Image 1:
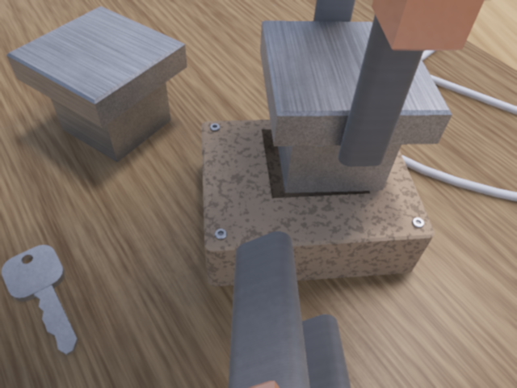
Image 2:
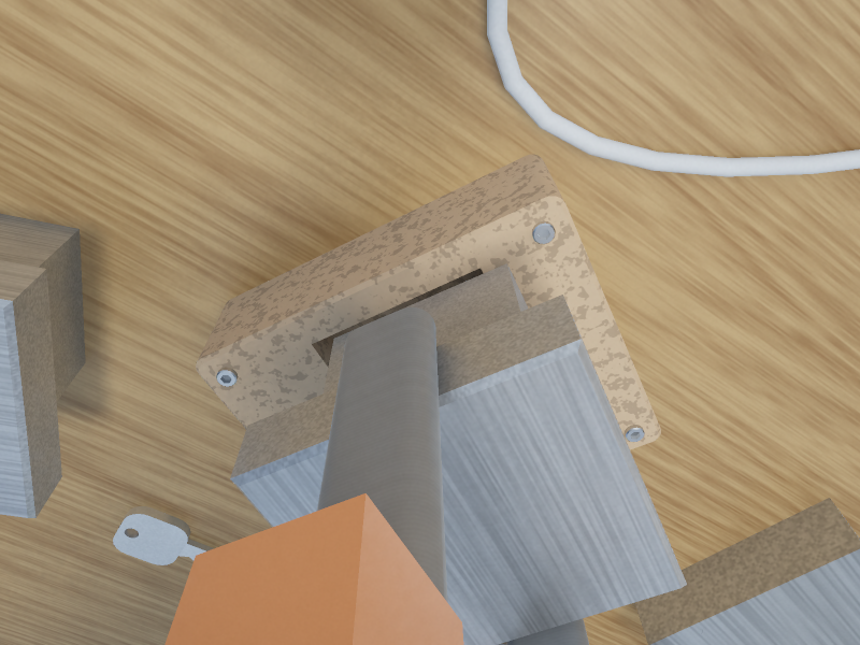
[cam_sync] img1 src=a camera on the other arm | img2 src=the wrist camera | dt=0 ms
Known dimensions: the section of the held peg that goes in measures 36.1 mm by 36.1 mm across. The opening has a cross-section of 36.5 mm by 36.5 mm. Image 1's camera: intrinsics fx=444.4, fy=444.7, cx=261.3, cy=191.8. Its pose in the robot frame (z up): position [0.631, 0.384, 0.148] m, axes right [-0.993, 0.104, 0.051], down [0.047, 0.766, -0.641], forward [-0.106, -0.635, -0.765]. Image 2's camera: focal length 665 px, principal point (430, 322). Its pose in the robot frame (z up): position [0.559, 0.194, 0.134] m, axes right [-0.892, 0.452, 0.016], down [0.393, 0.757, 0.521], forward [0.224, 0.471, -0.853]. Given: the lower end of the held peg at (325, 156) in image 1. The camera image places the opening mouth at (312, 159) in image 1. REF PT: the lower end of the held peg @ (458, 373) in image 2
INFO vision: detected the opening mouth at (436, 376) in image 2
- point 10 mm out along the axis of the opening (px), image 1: (316, 140)
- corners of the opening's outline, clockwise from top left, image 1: (261, 129), (347, 126), (370, 193), (272, 198)
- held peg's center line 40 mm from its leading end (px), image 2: (473, 528)
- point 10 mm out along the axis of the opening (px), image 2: (437, 407)
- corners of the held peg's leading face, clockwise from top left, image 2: (333, 338), (507, 263), (573, 405), (416, 464)
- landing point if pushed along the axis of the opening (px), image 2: (457, 367)
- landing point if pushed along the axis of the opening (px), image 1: (324, 159)
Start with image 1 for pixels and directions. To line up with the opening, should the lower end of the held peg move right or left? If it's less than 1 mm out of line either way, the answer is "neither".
left
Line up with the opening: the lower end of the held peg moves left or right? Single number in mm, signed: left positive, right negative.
5
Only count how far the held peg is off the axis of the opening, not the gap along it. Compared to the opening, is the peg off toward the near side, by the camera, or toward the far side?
Toward the far side, 1 mm.
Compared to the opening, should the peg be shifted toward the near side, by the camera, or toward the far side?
Toward the near side, 1 mm.
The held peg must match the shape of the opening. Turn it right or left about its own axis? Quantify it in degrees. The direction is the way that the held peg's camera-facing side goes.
right, 1 degree
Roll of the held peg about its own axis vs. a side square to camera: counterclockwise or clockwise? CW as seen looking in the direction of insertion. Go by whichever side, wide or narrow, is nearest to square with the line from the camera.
counterclockwise
